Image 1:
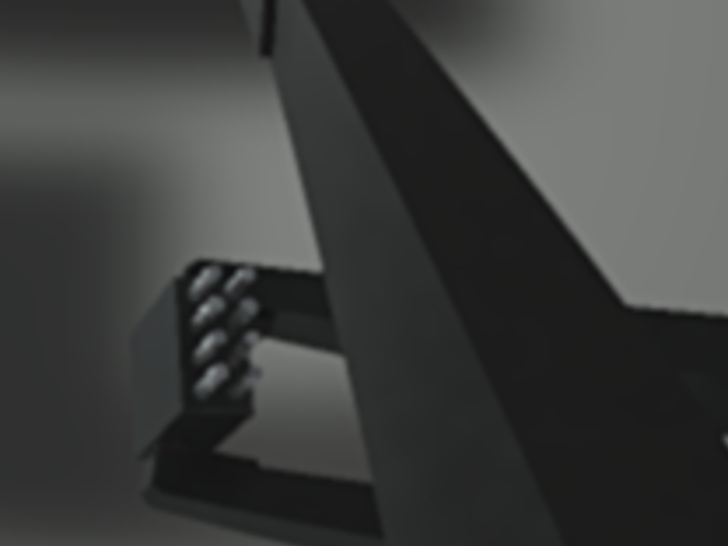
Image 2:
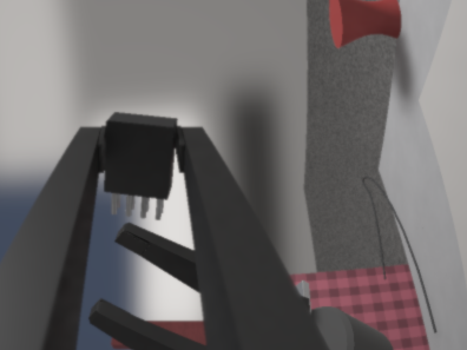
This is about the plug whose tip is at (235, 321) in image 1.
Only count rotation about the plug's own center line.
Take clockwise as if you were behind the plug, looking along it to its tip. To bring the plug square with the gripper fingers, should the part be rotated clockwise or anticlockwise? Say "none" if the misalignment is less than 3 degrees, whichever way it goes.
Anticlockwise
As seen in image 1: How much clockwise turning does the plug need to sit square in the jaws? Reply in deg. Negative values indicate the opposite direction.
11
